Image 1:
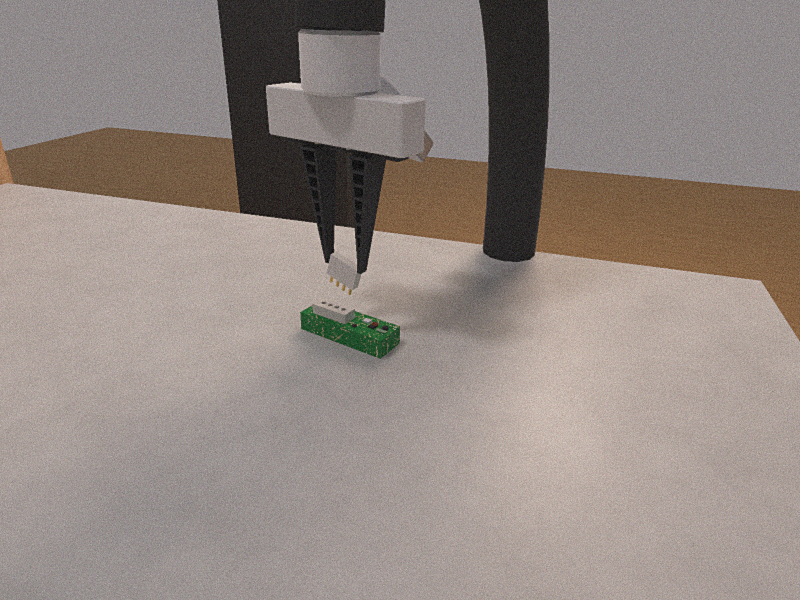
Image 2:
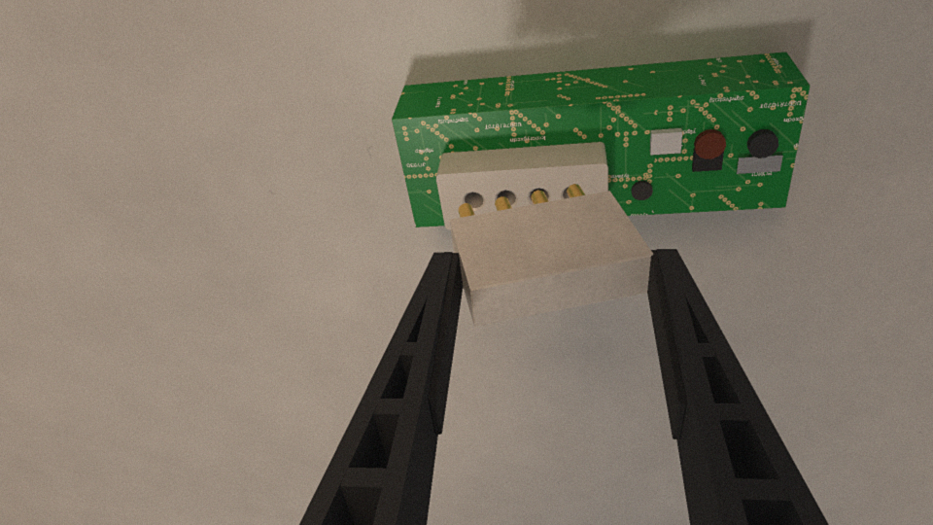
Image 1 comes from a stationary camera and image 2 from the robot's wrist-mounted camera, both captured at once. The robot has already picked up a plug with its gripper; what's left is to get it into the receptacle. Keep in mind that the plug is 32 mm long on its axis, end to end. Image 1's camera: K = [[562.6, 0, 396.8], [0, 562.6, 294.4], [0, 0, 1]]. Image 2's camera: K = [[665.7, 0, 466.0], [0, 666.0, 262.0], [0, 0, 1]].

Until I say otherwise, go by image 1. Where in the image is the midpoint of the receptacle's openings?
(333, 305)

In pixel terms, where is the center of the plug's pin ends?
(340, 287)

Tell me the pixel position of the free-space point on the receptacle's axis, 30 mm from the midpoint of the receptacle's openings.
(332, 277)

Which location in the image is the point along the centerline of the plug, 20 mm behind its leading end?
(344, 271)

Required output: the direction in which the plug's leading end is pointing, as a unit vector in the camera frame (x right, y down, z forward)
[-0.26, 0.79, 0.55]

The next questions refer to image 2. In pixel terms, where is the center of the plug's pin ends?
(519, 199)

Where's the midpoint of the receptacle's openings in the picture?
(522, 198)

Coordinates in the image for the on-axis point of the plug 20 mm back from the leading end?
(545, 253)

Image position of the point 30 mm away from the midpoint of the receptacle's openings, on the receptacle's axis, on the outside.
(518, 279)

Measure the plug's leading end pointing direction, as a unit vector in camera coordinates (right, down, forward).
[-0.18, -0.59, 0.79]

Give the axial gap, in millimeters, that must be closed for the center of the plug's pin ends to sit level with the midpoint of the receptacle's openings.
16 mm

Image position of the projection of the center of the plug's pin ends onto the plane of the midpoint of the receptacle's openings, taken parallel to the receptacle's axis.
(522, 162)

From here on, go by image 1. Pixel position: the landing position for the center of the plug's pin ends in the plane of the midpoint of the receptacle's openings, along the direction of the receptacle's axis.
(340, 302)

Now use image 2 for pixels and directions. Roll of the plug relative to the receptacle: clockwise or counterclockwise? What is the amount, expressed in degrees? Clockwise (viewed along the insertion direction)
Clockwise, 2°

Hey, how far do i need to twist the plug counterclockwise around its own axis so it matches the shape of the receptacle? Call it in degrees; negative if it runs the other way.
2

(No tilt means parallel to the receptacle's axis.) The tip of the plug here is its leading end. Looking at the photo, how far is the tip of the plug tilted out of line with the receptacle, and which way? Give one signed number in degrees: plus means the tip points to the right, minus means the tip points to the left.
-16°

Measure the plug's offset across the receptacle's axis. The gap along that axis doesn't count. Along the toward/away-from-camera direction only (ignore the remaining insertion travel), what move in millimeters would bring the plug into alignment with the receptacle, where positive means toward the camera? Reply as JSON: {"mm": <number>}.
{"mm": -10}

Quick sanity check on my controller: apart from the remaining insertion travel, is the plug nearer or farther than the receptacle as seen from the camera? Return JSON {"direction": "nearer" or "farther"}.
{"direction": "nearer"}

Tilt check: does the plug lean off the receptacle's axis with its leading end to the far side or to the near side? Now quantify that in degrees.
Far side, 3°

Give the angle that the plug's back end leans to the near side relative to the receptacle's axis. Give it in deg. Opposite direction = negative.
3

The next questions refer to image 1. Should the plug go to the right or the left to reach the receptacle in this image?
The left

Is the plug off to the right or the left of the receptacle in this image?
The right
